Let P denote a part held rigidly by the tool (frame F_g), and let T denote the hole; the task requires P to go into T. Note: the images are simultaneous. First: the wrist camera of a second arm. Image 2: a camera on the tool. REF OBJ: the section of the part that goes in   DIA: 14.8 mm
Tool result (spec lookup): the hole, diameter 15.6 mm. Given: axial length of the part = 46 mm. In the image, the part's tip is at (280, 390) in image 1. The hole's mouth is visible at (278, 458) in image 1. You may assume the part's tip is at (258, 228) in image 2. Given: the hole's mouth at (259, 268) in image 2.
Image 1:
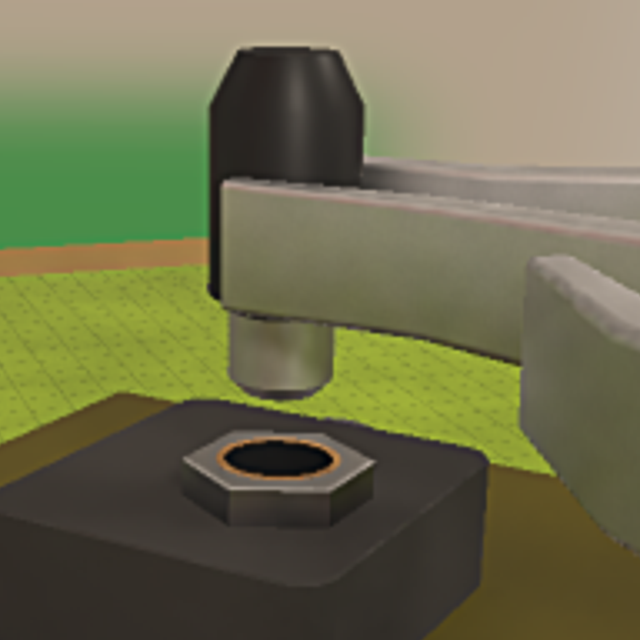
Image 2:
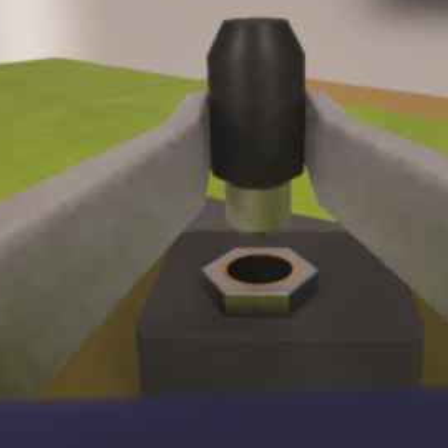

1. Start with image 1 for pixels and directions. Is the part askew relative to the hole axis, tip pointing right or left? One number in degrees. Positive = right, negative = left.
0

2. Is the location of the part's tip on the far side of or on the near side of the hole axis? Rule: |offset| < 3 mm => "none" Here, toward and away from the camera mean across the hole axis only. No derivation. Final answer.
none

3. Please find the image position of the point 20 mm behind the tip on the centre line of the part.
(283, 249)

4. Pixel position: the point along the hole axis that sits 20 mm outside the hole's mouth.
(281, 322)

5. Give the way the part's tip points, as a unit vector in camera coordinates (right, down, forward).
[-0.01, 0.94, 0.33]

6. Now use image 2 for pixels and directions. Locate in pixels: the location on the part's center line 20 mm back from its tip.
(257, 143)

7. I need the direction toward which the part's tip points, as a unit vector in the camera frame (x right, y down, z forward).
[0.01, 0.95, 0.30]

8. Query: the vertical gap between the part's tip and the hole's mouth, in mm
10.2

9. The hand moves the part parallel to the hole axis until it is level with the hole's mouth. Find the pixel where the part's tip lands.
(259, 268)

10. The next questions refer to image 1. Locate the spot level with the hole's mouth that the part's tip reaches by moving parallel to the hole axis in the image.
(278, 458)

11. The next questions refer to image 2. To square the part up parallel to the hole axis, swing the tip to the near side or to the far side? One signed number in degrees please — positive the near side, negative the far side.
0
